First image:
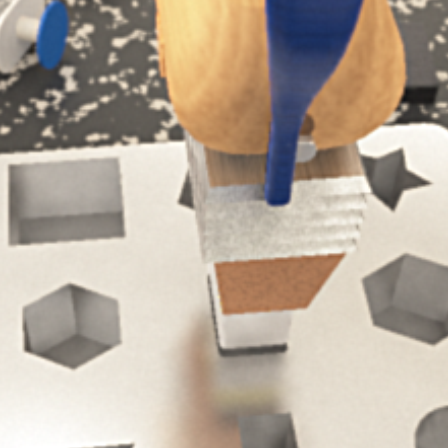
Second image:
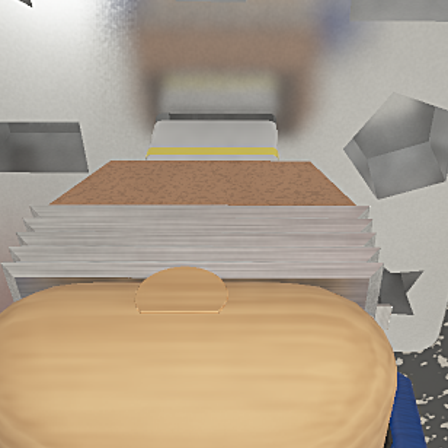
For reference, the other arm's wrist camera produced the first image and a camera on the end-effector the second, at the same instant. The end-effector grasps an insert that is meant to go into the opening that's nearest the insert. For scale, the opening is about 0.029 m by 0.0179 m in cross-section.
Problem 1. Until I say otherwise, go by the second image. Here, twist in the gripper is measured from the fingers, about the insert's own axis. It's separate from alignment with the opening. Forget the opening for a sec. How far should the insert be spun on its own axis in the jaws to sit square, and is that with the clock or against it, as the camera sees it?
7 degrees with the clock
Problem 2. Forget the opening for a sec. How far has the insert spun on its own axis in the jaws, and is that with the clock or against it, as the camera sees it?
7 degrees against the clock
